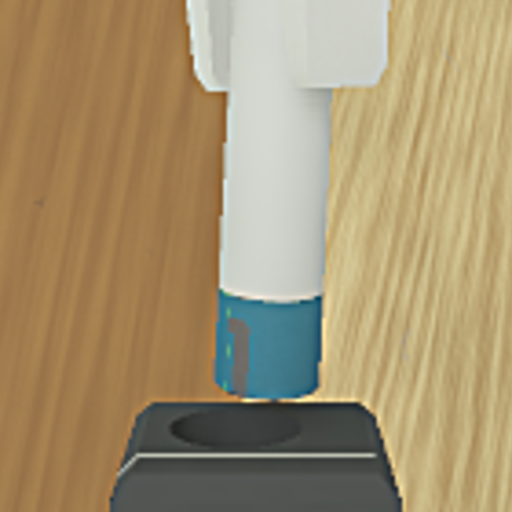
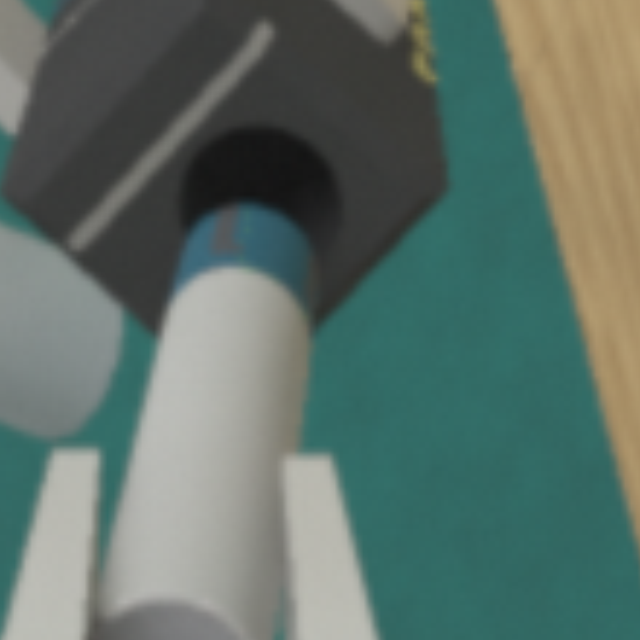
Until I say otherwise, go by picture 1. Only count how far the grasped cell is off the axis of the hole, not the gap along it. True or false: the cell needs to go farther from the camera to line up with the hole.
False
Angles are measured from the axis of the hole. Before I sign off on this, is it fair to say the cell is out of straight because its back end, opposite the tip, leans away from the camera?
No
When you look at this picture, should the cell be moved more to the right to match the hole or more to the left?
left
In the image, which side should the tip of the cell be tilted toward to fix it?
Right
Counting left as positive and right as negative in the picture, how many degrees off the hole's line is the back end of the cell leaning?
-3°
